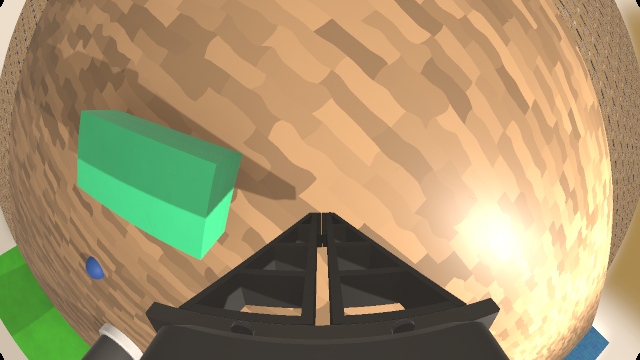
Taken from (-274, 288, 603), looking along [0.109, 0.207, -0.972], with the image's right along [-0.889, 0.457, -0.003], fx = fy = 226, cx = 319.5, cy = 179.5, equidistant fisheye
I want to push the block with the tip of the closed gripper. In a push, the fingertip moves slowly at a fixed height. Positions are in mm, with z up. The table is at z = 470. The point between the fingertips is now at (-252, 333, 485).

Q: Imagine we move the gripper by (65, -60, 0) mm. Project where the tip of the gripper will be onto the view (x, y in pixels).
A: (182, 178)

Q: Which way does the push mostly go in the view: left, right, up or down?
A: left

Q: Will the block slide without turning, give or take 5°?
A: Yes.
